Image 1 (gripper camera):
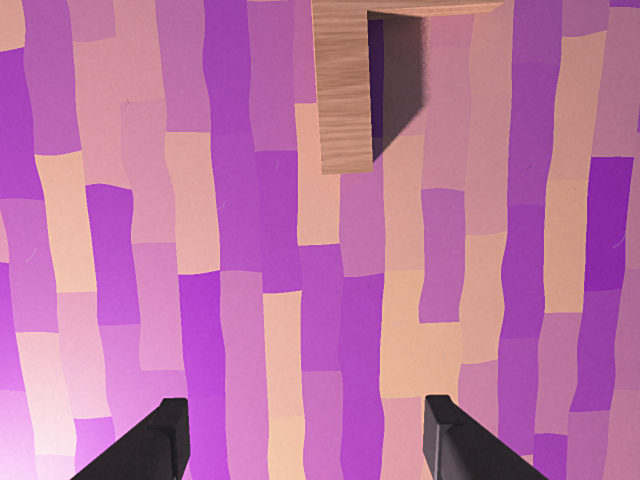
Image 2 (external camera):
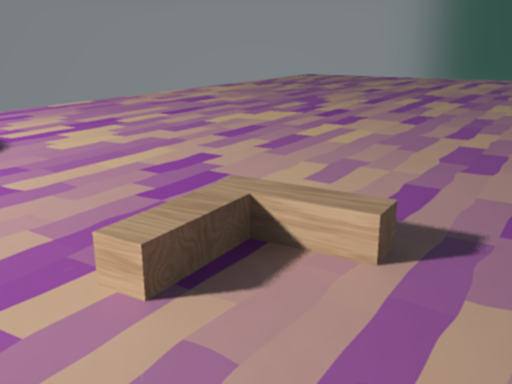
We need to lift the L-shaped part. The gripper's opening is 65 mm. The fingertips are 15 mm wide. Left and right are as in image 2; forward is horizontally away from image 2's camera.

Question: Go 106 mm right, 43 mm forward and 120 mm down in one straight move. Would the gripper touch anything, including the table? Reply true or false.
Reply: false
